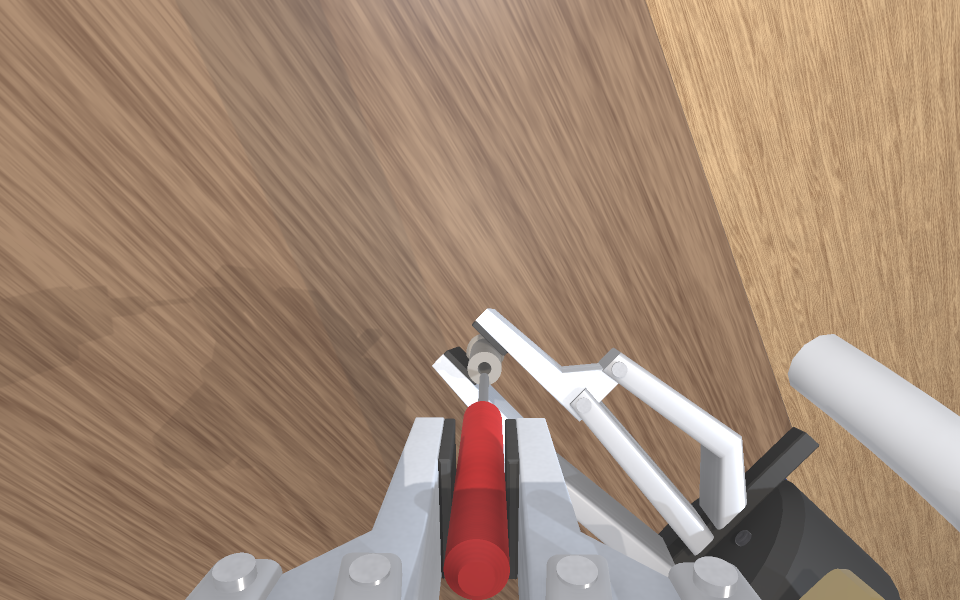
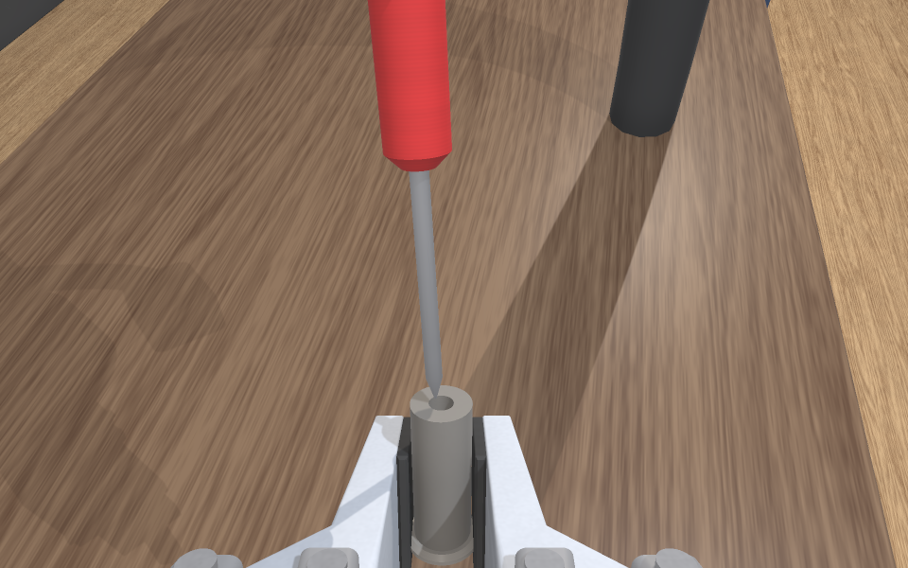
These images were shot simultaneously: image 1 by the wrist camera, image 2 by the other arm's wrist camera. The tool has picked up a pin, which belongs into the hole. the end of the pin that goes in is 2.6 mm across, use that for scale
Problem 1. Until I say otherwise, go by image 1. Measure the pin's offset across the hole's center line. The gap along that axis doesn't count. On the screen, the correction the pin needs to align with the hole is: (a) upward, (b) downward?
(a) upward

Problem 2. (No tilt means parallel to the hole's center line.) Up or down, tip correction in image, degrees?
Down 4°

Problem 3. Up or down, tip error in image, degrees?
Up 4°
